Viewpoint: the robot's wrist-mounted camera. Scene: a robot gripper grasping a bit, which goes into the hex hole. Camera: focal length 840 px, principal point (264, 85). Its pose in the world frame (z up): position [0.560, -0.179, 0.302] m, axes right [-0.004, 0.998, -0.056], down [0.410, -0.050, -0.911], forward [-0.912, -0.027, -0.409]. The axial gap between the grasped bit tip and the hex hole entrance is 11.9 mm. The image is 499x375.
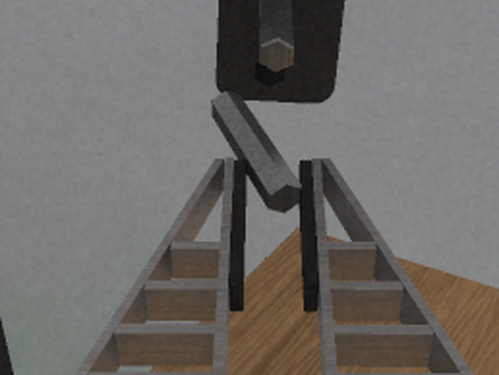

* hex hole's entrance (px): (270, 71)
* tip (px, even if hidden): (225, 104)
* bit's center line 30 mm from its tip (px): (283, 195)
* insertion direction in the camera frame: [0.00, -0.47, 0.88]
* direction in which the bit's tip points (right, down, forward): [-0.36, -0.48, 0.80]
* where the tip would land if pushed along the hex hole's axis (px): (227, 75)
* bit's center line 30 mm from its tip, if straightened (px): (217, 196)
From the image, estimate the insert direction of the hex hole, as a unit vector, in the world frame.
[-1.00, 0.00, 0.07]
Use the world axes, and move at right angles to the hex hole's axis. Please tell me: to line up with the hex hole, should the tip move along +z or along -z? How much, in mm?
+z, 0.4 mm
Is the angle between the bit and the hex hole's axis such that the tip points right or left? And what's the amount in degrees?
left, 21°
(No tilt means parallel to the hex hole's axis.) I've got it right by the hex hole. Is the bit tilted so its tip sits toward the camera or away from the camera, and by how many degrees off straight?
Tip toward the camera, 2°
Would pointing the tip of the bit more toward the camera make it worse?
Yes
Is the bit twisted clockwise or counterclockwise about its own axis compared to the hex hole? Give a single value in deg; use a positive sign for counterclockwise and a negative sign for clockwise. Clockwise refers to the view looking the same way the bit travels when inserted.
3
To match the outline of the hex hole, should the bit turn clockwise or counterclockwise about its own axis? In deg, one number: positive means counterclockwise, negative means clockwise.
-3
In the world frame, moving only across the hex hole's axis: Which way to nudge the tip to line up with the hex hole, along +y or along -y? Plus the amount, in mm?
+y, 8.8 mm
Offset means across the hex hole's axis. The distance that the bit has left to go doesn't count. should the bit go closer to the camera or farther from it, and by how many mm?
closer to the camera, 1.2 mm
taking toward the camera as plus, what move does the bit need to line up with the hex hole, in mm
+1.2 mm
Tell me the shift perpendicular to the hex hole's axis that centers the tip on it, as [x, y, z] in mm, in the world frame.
[0.0, 8.8, 0.4]
